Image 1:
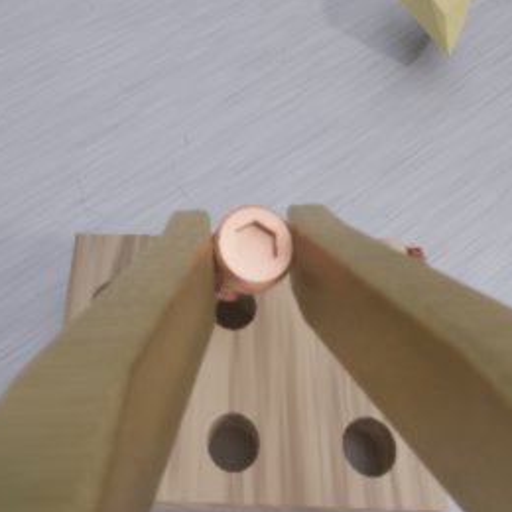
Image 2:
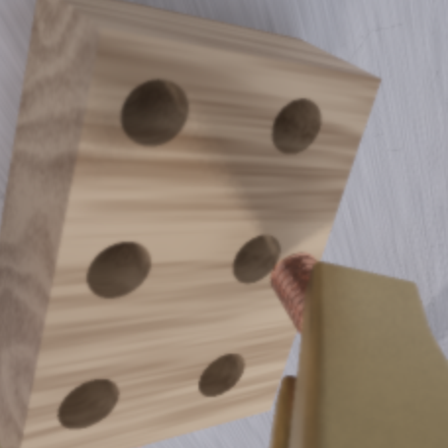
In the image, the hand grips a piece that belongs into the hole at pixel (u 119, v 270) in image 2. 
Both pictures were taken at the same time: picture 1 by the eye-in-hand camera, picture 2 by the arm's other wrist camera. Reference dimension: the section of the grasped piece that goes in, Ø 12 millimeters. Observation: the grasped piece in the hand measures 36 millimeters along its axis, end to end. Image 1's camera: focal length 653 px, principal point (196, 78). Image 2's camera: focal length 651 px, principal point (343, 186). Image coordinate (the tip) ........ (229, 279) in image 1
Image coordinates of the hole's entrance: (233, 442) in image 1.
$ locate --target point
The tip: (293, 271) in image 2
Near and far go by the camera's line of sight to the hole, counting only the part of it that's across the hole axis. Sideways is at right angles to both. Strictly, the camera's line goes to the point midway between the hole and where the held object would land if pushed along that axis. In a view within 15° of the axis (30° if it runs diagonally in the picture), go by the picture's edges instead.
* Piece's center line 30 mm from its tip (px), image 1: (251, 250)
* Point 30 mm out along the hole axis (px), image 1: (234, 420)
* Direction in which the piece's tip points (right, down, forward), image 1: [-0.12, 0.48, 0.87]
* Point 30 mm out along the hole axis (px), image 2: (190, 364)
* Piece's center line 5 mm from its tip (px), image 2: (302, 286)
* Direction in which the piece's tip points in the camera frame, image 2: [-0.46, -0.56, 0.68]
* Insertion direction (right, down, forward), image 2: [-0.61, -0.43, 0.66]
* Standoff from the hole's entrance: 7.6 mm
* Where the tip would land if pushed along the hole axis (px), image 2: (274, 254)
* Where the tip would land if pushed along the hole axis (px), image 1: (229, 288)

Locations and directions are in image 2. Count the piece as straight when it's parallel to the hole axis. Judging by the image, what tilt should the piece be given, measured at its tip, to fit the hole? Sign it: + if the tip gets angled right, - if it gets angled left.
-12°

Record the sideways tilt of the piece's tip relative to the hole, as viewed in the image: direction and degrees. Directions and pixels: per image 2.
Right, 12°

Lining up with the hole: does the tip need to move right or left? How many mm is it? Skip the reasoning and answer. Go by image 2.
Left, 25.6 mm

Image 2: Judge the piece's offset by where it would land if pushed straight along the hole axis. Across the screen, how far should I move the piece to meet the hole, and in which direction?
25.6 mm to the left

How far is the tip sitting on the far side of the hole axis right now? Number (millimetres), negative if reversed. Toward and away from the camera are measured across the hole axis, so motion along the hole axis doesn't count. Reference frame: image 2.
27.1

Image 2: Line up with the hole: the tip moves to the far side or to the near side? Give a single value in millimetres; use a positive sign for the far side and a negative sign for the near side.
-27.1

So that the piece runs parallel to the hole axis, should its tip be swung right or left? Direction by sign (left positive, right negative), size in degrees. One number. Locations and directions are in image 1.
-9

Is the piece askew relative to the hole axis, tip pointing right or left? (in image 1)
Left
